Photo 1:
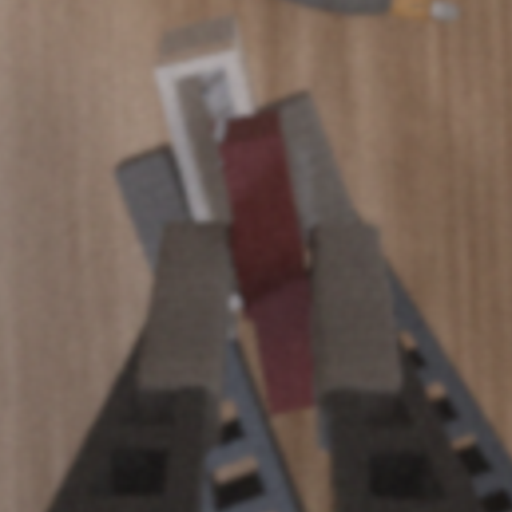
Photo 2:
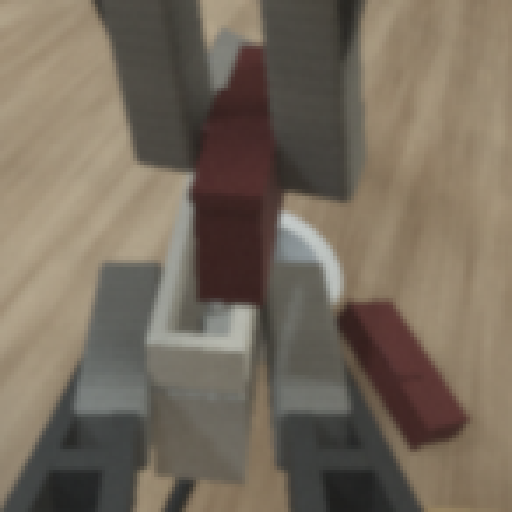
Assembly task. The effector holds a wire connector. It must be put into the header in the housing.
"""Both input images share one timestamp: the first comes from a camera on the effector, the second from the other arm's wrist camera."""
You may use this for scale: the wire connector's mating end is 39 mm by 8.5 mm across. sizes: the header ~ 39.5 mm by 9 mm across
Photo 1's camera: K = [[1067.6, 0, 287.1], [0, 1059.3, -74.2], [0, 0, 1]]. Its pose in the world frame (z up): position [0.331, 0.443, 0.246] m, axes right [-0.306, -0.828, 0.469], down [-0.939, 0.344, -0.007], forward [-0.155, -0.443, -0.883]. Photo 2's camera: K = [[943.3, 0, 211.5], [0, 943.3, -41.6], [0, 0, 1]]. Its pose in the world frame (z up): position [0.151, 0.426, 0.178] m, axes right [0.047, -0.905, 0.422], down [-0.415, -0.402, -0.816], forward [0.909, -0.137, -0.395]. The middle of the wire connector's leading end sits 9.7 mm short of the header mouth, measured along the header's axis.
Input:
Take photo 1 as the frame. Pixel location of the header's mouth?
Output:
[226, 184]

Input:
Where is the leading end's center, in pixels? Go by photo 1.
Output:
[274, 231]

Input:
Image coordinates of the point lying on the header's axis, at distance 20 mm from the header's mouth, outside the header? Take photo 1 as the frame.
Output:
[226, 236]

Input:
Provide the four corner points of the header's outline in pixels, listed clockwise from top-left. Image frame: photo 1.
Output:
[171, 79], [224, 66], [280, 285], [228, 297]

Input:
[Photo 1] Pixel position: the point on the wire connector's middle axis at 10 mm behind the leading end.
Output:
[275, 256]

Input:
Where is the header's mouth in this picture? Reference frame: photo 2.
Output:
[215, 236]

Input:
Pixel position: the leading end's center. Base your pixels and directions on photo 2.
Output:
[252, 213]

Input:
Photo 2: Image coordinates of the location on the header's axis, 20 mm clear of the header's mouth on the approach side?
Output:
[212, 129]

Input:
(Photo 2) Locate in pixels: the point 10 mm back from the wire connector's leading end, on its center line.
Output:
[251, 154]

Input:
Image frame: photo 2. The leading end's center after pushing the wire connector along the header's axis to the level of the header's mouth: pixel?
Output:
[252, 265]

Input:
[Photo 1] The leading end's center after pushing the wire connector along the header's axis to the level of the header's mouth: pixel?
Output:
[271, 206]

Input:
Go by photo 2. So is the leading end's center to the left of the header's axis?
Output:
No

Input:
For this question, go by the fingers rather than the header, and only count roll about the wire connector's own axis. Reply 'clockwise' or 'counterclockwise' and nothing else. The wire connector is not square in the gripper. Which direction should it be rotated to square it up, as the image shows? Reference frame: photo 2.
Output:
clockwise

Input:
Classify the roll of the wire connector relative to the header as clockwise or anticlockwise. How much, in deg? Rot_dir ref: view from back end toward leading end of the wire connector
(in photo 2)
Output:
Clockwise, 3°

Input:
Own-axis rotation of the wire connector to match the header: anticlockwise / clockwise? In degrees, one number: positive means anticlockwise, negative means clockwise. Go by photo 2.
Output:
3

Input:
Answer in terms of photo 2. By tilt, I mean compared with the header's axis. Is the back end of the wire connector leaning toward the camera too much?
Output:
No

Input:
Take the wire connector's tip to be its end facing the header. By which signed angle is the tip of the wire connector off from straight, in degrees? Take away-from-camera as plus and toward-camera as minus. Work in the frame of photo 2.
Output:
-4°

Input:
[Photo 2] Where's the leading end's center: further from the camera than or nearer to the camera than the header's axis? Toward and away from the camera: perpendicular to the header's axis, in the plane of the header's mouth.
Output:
Nearer

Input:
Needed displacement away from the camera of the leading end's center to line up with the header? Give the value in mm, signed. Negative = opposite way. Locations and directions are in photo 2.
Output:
6.4

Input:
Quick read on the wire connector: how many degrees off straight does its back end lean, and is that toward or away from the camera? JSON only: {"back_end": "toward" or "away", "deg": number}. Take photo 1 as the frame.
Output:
{"back_end": "toward", "deg": 3}

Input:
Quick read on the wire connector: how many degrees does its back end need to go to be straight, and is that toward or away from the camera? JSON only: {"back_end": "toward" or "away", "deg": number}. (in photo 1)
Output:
{"back_end": "away", "deg": 3}
